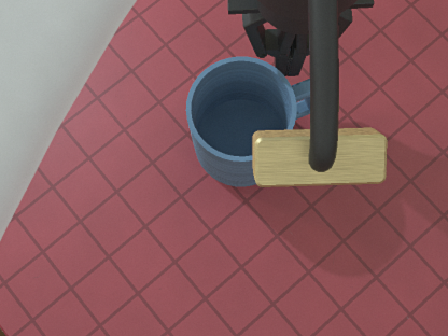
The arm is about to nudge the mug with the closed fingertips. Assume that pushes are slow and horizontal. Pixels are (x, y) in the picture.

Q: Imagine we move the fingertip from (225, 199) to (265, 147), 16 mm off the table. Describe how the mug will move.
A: It slides, and turns counterclockwise by about 30° (seen from above).
